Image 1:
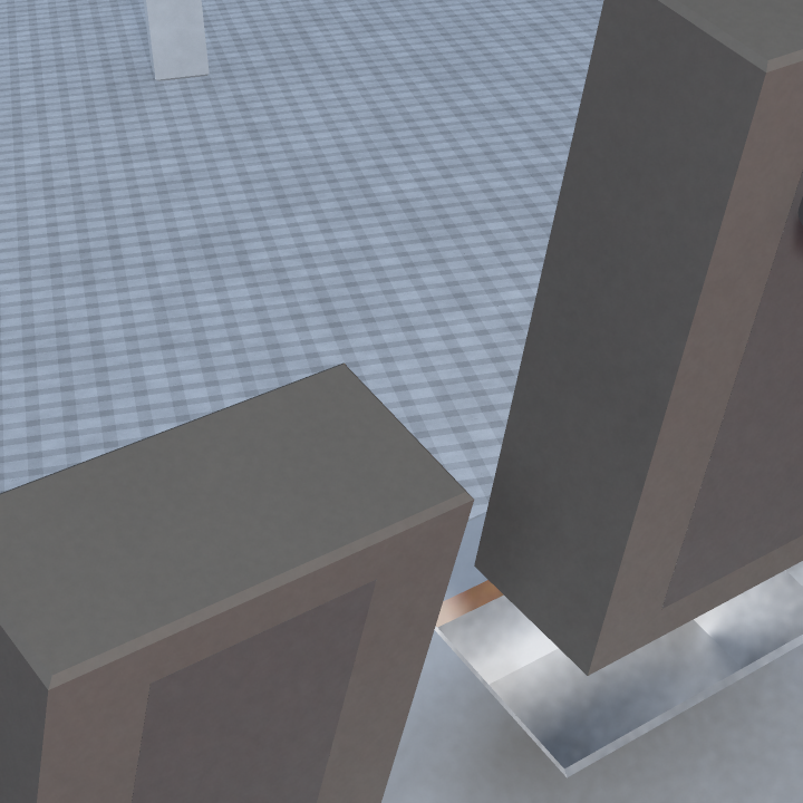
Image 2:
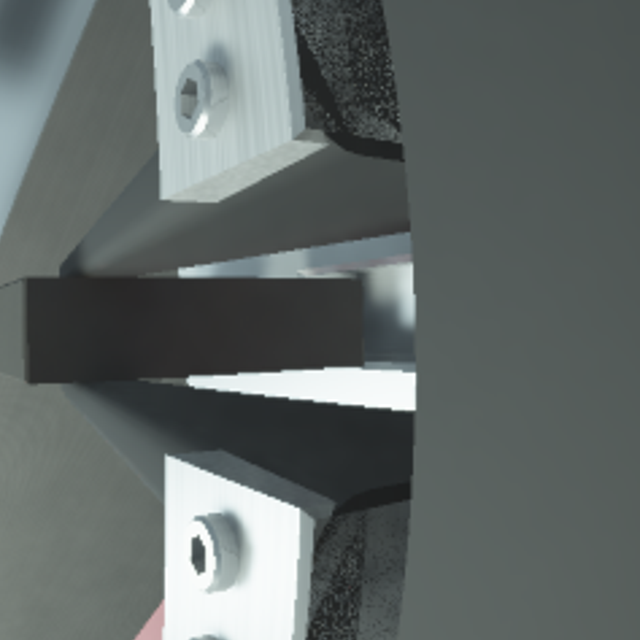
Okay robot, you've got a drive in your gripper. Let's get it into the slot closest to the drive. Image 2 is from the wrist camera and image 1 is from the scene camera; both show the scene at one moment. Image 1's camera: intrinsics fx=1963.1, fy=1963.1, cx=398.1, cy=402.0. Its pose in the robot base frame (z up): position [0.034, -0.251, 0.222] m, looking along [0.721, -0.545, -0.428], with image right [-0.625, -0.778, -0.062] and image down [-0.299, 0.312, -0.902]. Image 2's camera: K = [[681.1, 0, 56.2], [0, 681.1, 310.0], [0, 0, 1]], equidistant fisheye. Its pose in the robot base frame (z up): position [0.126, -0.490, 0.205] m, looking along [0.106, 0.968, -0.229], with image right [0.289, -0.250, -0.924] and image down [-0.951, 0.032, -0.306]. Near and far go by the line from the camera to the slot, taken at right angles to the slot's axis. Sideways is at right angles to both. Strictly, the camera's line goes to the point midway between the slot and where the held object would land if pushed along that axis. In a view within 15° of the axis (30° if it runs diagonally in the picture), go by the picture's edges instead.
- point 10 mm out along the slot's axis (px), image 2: (319, 320)
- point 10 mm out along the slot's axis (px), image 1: (672, 547)
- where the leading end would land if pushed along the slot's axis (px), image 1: (634, 625)
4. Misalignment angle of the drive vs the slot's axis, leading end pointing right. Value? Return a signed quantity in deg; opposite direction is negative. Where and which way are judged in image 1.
+4
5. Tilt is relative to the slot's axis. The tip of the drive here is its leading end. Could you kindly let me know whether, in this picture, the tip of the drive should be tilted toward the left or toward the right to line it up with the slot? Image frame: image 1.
The tip should be tilted toward the left.
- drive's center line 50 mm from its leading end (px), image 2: (83, 329)
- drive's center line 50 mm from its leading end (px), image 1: (798, 125)
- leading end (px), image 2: (311, 324)
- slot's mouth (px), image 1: (645, 612)
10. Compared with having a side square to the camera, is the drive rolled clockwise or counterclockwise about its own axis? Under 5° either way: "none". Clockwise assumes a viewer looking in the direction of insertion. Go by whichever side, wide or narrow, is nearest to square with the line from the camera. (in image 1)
clockwise
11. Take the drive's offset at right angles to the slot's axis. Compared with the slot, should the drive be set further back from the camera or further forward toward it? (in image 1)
Further back
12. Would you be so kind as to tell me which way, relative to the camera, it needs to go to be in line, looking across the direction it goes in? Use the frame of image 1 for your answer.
Away from the camera
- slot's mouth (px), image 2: (355, 316)
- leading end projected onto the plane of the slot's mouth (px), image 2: (349, 319)
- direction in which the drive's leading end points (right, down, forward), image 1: [-0.14, 0.76, 0.64]
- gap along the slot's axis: 10.6 mm
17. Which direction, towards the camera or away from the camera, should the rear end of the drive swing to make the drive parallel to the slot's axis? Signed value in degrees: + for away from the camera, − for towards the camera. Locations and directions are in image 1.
-2
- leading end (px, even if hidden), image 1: (662, 556)
